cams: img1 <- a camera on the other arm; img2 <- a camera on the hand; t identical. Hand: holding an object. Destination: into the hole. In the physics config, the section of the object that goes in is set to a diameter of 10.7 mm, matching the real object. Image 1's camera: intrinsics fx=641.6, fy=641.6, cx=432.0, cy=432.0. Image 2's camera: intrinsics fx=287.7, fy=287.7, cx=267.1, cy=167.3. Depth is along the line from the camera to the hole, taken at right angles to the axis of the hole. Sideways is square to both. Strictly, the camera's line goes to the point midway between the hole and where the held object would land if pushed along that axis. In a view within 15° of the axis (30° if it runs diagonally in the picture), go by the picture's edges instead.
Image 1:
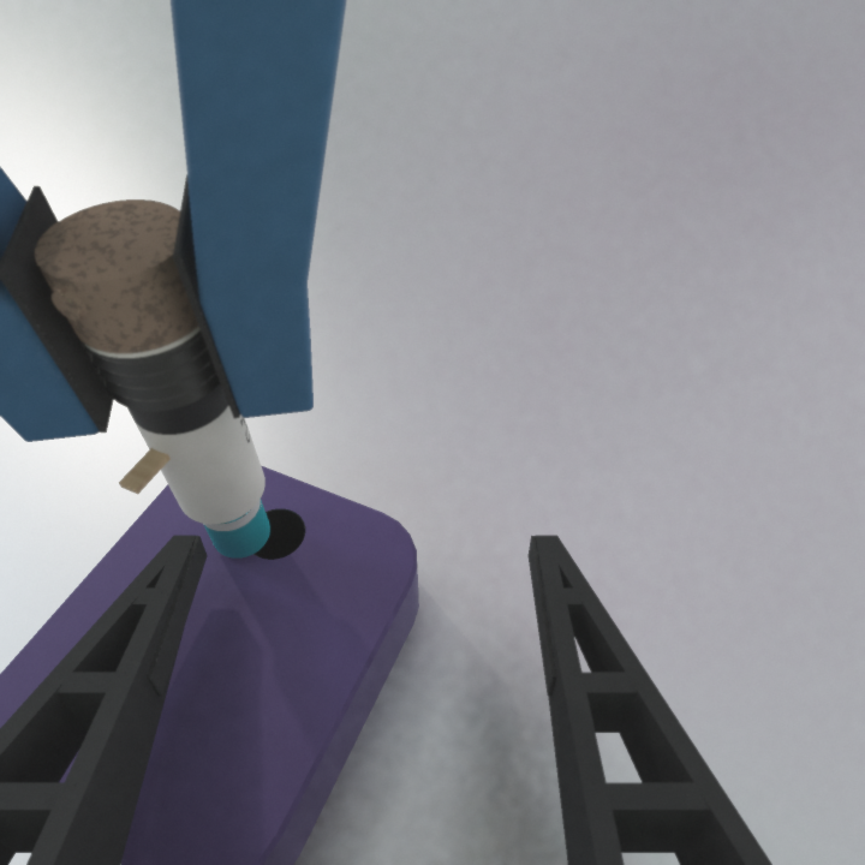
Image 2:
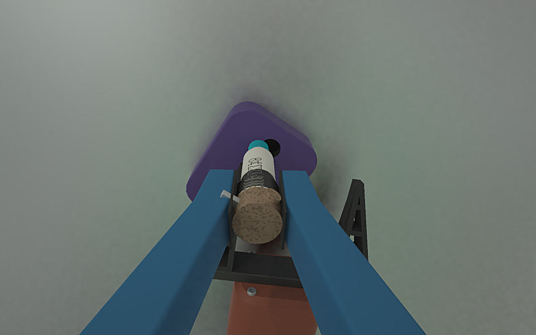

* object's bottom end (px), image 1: (242, 534)
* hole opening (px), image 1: (275, 533)
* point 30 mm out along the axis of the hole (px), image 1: (239, 431)
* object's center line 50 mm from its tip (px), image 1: (153, 330)
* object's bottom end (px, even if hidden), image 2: (258, 149)
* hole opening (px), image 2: (270, 148)
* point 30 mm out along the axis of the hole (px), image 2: (272, 175)
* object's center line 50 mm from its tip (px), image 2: (257, 201)
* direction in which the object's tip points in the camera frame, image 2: [-0.02, -0.45, 0.89]
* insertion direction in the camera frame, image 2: [-0.02, -0.45, 0.89]
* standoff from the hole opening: 0.9 mm
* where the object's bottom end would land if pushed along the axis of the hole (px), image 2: (258, 148)
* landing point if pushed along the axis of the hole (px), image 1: (243, 537)
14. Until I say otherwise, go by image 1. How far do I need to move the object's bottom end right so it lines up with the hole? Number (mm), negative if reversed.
5.7
